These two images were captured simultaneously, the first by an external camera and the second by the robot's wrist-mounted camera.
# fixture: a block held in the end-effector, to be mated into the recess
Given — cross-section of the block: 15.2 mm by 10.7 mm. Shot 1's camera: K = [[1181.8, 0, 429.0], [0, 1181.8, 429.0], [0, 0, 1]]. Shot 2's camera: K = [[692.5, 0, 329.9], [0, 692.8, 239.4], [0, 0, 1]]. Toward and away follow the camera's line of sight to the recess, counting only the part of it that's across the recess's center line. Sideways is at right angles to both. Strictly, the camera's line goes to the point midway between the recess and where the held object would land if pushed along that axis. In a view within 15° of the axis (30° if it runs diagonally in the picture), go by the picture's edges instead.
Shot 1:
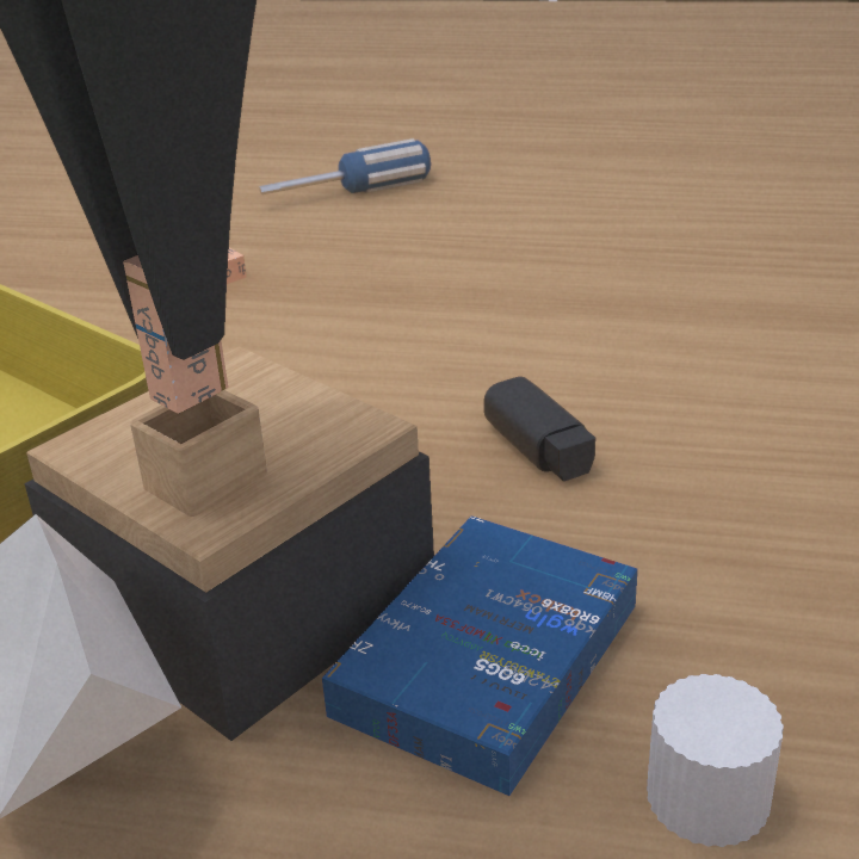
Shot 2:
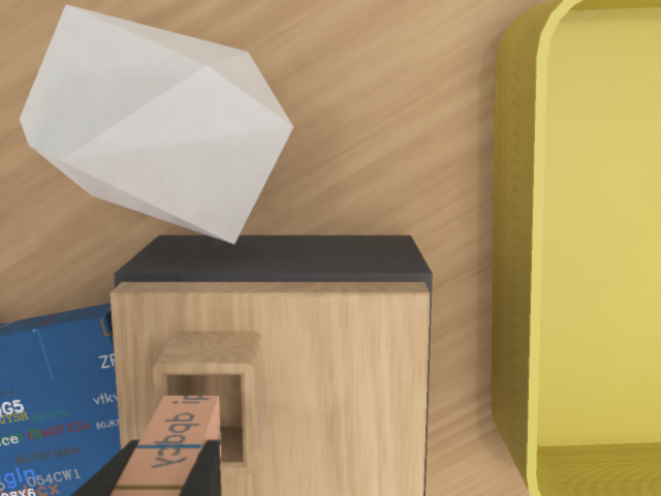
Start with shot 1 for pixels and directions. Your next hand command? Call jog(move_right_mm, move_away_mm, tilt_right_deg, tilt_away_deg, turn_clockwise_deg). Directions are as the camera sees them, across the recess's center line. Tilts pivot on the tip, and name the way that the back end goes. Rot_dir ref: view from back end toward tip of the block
jog(0.3, 1.5, 0, 0, 0)

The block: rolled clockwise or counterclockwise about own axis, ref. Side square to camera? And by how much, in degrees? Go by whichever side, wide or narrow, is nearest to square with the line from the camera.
counterclockwise, 34 deg
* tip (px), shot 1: (189, 393)
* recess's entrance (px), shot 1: (194, 413)
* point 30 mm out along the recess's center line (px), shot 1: (174, 303)
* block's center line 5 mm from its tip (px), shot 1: (186, 375)
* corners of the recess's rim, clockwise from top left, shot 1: (142, 420), (206, 387), (245, 407), (181, 441)
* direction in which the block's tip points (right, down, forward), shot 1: [0.04, 0.84, 0.53]
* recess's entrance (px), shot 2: (204, 420)
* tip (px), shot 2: (193, 431)
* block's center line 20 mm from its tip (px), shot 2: (170, 488)
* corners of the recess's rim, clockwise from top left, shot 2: (165, 376), (240, 375), (243, 464), (170, 464)
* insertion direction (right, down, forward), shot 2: [0.00, -0.21, 0.98]
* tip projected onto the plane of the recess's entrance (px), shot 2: (199, 416)
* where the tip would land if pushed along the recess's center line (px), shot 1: (193, 417)
